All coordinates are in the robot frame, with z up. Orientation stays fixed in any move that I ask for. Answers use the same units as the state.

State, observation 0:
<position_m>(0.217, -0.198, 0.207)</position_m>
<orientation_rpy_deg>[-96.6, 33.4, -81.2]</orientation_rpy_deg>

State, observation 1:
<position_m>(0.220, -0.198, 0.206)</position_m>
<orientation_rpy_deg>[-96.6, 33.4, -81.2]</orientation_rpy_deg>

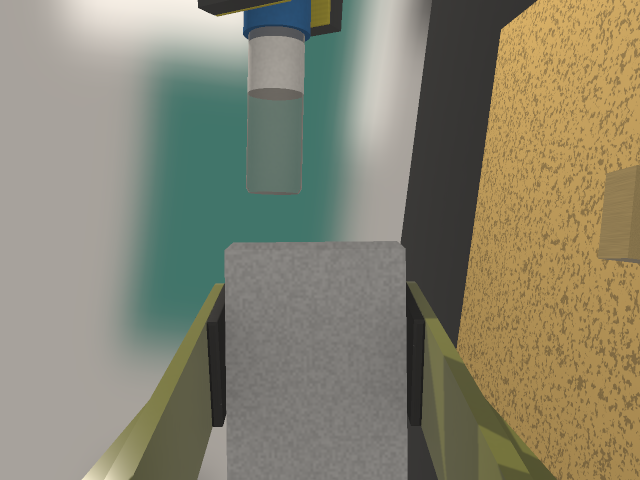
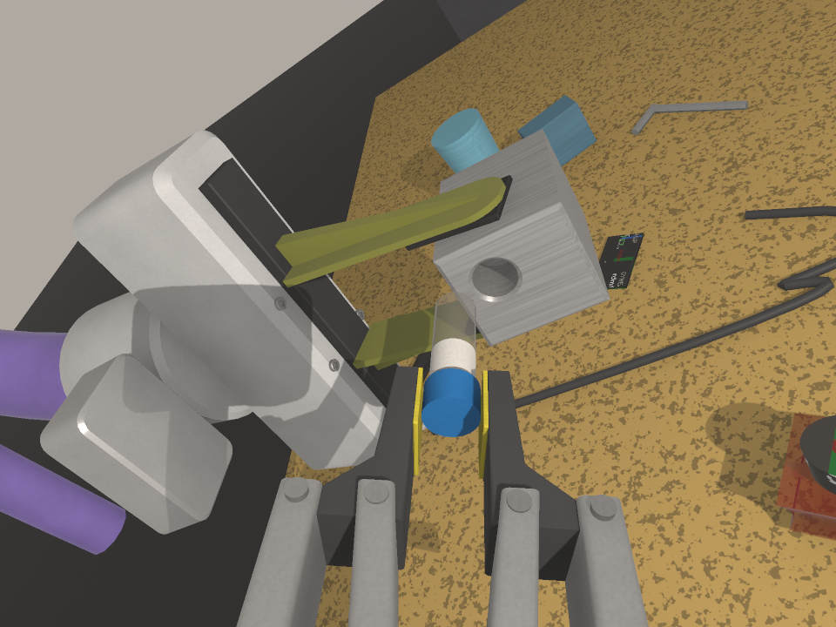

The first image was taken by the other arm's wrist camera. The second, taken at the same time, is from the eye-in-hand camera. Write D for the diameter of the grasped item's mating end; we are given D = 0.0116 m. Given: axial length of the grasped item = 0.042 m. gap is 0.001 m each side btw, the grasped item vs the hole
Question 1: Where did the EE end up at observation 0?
(0.217, -0.198, 0.207)
